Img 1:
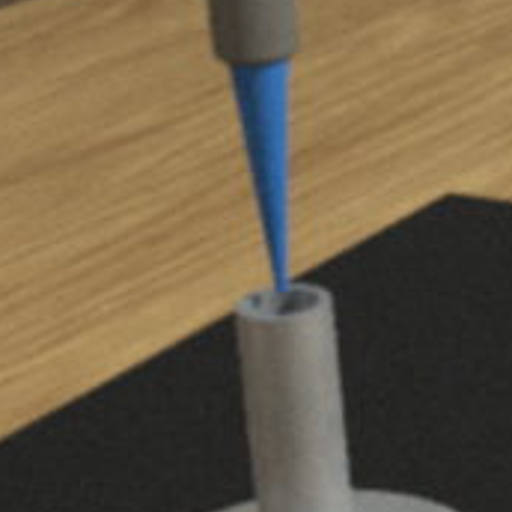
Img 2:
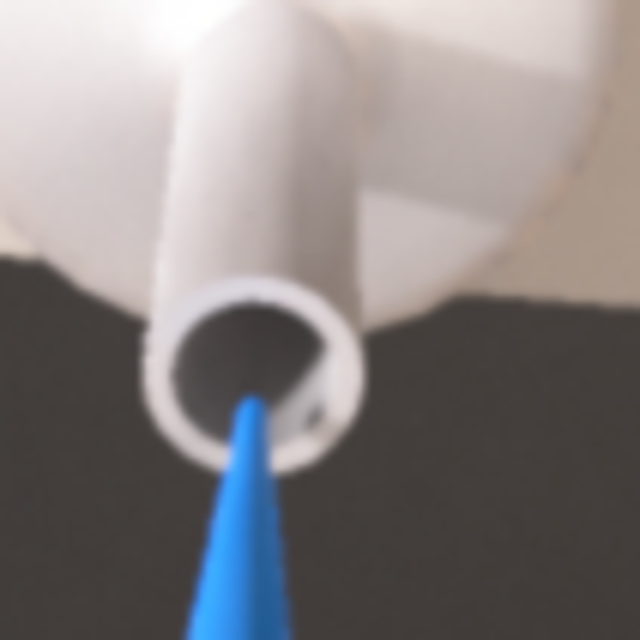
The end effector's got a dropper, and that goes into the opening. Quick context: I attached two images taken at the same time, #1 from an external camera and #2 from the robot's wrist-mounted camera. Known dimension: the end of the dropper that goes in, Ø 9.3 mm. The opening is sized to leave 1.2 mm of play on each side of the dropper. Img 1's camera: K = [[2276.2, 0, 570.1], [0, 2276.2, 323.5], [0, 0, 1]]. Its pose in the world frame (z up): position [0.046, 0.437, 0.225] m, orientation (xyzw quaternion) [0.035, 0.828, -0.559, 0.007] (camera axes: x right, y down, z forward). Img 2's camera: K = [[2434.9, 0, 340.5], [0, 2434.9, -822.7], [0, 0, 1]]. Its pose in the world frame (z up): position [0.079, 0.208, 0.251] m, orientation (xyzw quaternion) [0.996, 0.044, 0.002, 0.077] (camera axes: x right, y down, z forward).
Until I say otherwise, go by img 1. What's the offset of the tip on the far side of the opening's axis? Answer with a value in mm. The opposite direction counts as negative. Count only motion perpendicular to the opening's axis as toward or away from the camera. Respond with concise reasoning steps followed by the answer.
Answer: Img 1: tip at (281, 290), opening at (283, 301)
Img 2: tip at (253, 411), opening at (253, 376)
Let g be the gap along the axis, d the offset away from img 1's camera, and s the offset to the right in img 1
s ≈ 0.0 mm
In img 1 it looks 1.7 mm out along the axis: 0.93 g + 0.36 d = 1.7
In img 2 it looks 2.2 mm out along the axis: 0.57 g + 0.82 d + 0.06 s = 2.2
Solving: g = 1.1 mm, d = 1.9 mm
Answer: 1.9
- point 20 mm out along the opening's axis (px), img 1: (270, 181)
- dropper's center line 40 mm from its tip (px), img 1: (256, 46)
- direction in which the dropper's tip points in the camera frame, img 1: [0.05, 0.93, 0.37]
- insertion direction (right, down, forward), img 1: [0.05, 0.93, 0.37]
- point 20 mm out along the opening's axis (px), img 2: (240, 583)
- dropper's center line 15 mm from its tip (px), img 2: (244, 565)
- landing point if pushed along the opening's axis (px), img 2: (254, 400)
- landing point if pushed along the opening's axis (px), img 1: (282, 297)

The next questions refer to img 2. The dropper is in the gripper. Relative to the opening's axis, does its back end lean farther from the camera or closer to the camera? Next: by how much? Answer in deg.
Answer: 0 deg

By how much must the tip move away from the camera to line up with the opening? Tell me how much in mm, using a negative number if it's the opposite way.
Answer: -1.9

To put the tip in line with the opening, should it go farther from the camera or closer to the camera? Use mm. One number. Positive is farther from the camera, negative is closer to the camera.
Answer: -1.9
